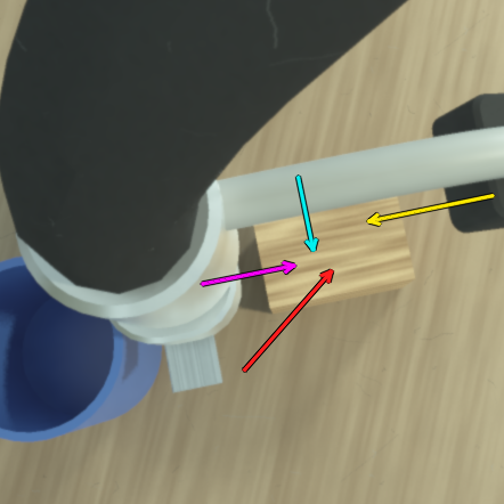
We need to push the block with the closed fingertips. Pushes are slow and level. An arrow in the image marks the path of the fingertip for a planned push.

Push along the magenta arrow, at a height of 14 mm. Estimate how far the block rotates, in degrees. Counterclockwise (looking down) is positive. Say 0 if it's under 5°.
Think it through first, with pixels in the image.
The push goes from (202, 283) to (293, 265).
In the image, it goes mostly right.
The center of mass is at (331, 255).
The push's line passes through the center of mass.
Pushing right, through the center of mass, slides it with almost no turn.
Answer: 0
